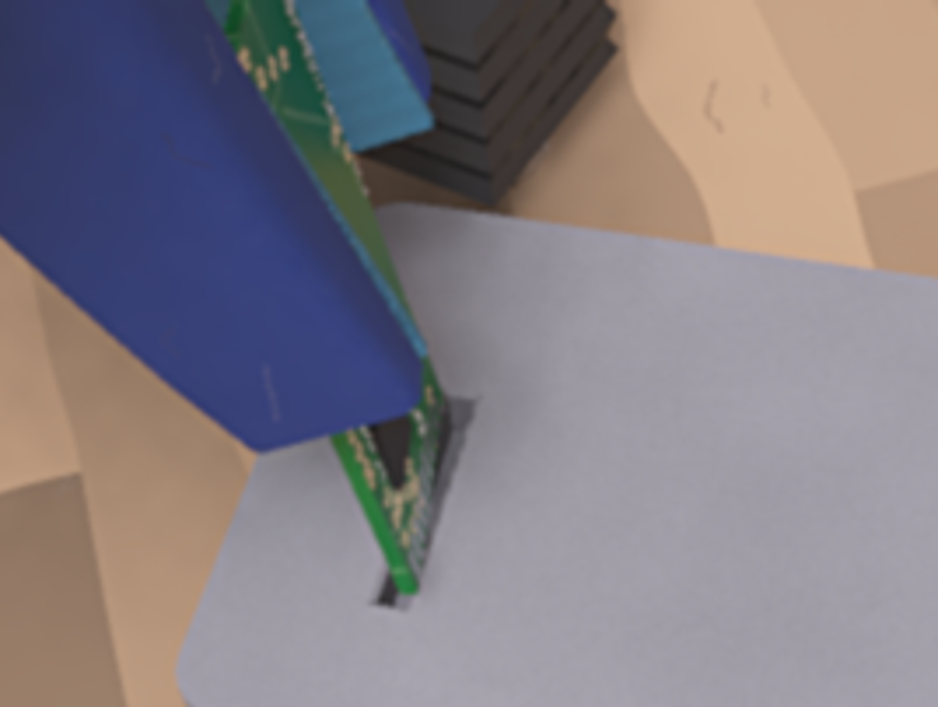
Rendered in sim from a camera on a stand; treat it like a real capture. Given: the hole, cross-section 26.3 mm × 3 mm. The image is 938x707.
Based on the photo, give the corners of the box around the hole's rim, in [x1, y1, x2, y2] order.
[375, 392, 475, 605]
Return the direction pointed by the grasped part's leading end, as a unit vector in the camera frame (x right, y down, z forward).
[0.16, 0.53, 0.83]
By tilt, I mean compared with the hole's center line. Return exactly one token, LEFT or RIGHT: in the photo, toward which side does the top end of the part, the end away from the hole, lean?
LEFT
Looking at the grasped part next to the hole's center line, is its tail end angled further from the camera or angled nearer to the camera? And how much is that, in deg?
4° further
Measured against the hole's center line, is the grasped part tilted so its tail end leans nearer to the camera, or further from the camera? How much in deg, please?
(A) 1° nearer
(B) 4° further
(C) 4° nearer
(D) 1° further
B
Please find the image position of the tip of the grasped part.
[423, 493]
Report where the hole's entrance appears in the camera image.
[426, 495]
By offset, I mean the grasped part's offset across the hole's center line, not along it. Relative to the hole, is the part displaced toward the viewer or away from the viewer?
Toward the viewer
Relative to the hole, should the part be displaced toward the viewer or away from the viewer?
Away from the viewer
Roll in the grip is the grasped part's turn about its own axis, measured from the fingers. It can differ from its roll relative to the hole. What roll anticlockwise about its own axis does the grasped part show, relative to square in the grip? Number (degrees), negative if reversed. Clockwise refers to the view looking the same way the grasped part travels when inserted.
-4
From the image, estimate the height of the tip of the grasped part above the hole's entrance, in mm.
2.9
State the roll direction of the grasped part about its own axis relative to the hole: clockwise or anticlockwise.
Anticlockwise
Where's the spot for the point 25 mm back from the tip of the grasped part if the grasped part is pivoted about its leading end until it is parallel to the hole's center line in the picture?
[388, 310]
